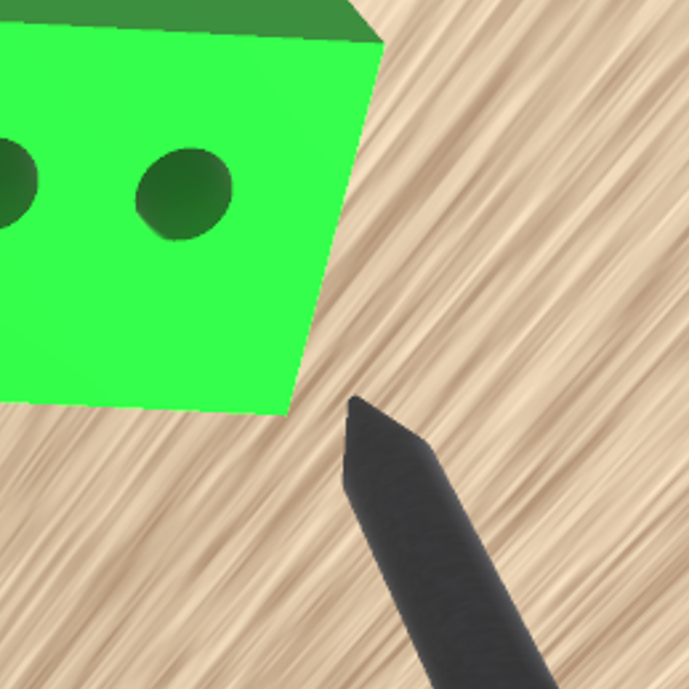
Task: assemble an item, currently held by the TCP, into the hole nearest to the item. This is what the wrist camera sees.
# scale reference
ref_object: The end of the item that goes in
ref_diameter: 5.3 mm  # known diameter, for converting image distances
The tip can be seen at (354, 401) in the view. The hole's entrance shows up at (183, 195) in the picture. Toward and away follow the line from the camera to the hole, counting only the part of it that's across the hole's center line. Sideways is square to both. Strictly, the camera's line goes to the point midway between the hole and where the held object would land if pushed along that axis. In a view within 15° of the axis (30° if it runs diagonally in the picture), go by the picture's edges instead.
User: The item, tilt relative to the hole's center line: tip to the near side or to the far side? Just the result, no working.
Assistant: Near side
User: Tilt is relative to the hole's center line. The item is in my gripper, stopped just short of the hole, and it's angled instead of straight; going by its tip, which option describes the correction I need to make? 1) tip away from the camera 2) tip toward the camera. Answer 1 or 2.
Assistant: 1
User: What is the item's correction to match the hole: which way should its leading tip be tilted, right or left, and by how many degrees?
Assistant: Left, 2 degrees
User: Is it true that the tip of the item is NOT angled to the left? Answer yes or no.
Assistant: yes
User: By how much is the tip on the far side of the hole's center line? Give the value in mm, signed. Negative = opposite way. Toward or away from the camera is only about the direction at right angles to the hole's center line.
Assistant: -2.5
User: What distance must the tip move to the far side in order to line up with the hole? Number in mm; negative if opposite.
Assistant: 2.5
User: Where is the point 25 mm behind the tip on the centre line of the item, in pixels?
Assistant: (478, 656)
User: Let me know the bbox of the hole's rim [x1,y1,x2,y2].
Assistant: [134, 147, 232, 241]
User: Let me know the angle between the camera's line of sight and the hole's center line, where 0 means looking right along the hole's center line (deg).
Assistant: 26°
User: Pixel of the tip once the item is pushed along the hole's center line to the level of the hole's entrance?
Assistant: (211, 145)
